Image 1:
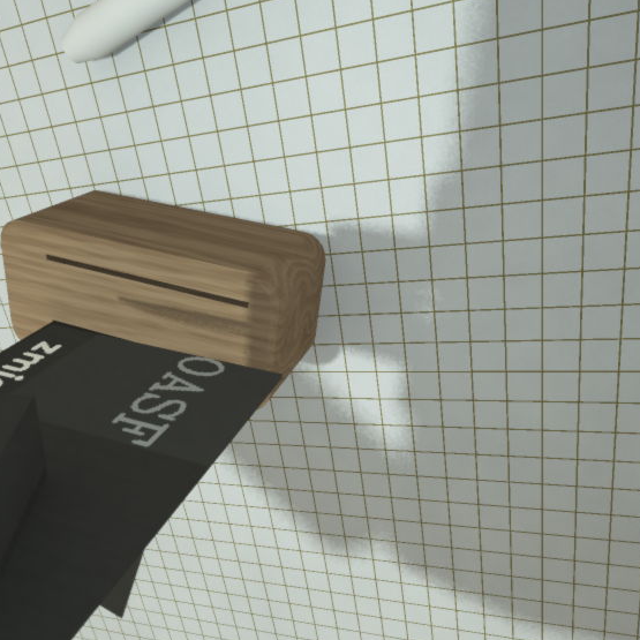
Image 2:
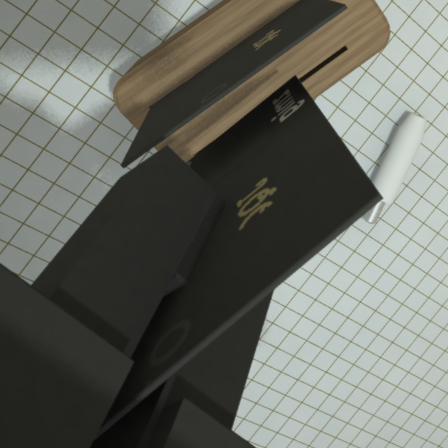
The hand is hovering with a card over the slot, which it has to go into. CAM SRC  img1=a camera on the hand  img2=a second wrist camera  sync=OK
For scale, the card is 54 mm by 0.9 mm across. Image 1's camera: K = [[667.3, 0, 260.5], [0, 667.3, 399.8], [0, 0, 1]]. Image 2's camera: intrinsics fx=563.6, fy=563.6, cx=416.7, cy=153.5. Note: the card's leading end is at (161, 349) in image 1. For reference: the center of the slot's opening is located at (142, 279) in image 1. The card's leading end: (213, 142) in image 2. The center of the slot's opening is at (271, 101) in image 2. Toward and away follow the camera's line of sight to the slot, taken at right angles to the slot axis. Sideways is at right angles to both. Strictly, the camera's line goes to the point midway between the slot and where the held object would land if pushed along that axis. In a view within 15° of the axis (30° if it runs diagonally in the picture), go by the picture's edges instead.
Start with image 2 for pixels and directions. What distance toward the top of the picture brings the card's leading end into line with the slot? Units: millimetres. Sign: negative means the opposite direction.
+5.2
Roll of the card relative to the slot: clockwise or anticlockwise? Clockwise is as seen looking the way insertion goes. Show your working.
Across its leading end, its midline runs from (133, 207) to (292, 79)
Matched to the slot, that would run from (129, 203) to (295, 83)
So it's rolled about 3° anticlockwise
Final answer: Anticlockwise
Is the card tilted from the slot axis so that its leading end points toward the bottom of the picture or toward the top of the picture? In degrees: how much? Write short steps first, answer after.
Leading end at (213, 142)
50 mm back along its center line: (209, 221)
If it were straight, that would be at (209, 221)
The difference has a component of 0.0 px toward the bottom of the picture
At about 5.28 px/mm, that's 0.0 / 5.28 = 0.0 mm
Its tail end leans asin(0.0 / 50) = 0° that way
Final answer: 0°
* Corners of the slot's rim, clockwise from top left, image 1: (49, 254), (244, 301), (244, 307), (49, 260)
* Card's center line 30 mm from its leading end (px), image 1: (74, 419)
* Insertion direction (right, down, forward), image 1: [0.38, -0.47, 0.80]
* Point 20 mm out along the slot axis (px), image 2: (278, 117)
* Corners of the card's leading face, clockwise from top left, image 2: (132, 206), (290, 78), (293, 80), (134, 208)
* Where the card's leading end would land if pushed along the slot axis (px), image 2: (214, 123)
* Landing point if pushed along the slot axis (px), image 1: (205, 313)
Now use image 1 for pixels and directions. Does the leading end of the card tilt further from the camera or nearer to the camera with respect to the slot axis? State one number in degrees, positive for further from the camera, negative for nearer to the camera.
0
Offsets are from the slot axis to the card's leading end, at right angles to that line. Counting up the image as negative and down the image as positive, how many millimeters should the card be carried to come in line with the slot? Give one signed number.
-14.6 mm
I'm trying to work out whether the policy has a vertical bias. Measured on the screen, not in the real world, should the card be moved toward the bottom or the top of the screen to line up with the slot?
Top
